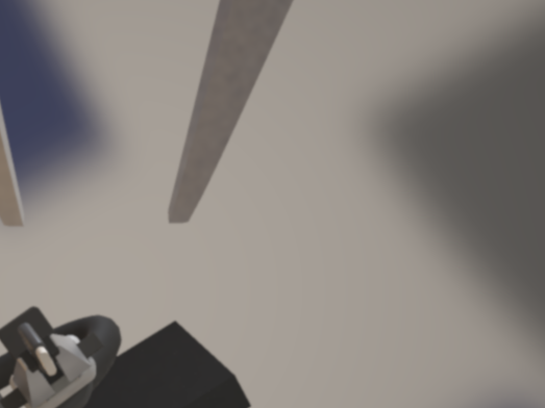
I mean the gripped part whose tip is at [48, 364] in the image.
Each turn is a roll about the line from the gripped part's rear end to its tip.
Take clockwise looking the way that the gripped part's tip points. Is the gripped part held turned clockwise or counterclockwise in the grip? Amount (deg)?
counterclockwise, 6°
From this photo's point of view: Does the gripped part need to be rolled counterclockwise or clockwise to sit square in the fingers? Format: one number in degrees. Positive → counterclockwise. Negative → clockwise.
6
